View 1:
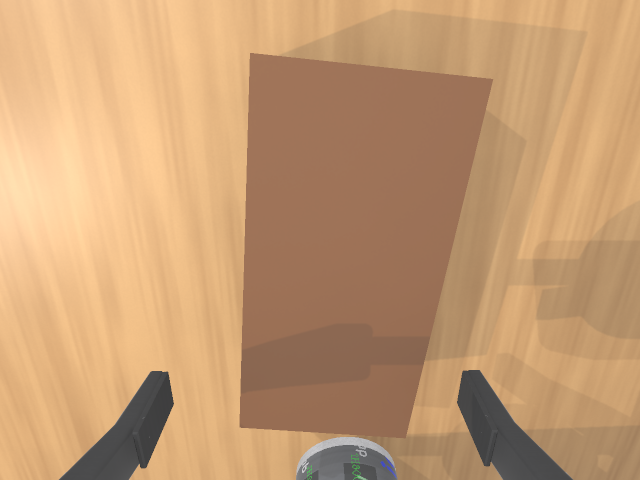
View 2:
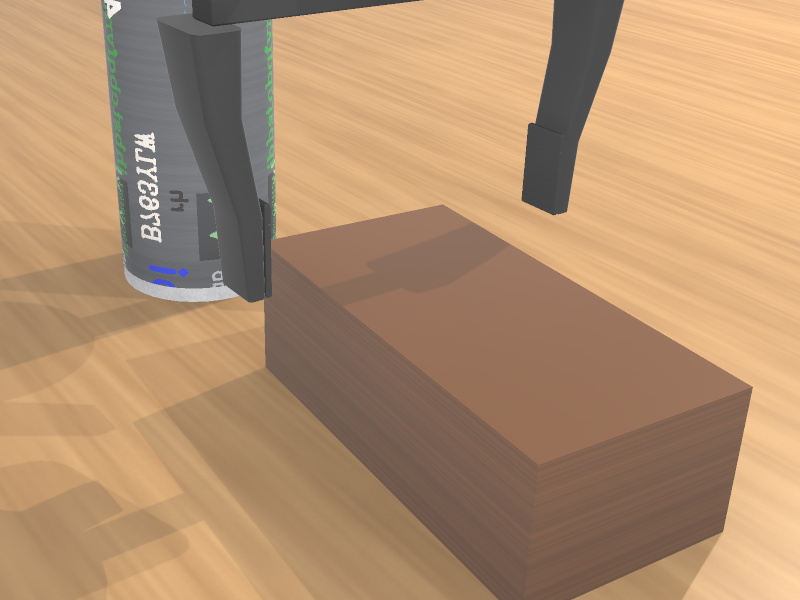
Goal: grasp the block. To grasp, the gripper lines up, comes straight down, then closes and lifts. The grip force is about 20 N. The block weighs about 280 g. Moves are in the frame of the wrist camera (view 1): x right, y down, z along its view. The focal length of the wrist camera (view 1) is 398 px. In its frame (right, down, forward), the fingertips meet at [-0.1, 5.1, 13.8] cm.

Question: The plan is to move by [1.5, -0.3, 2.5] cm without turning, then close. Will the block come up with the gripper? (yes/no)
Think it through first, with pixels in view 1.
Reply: Open fingertips: [230, 357] and [473, 356]
Their height above the table: 1.7 cm
Way in: clear.
The fingers overlap it by 2.4 cm from their tips.
Width at the pads: 6.1 cm
Once gripped, the pads press on it head-on.
Weight: about 280 g
Center of mass: [339, 256], 4.7 cm horizontally from the middle of where it's gripped
The pads can hold that.
Answer: yes
